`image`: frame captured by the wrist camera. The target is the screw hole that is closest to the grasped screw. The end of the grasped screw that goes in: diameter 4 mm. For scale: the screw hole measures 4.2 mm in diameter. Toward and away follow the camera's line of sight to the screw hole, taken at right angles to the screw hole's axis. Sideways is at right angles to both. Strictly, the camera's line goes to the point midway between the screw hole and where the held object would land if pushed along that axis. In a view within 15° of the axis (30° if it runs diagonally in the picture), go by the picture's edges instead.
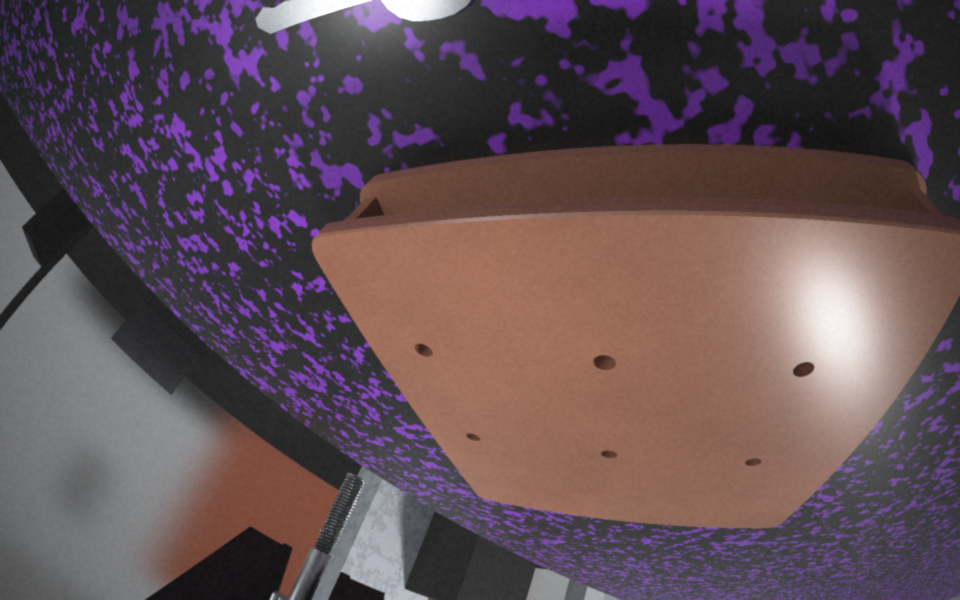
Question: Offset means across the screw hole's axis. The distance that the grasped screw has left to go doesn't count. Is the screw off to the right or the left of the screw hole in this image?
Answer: The left

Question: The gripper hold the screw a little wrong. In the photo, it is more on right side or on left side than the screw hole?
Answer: Left side

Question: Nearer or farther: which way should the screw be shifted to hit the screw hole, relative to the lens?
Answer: Nearer
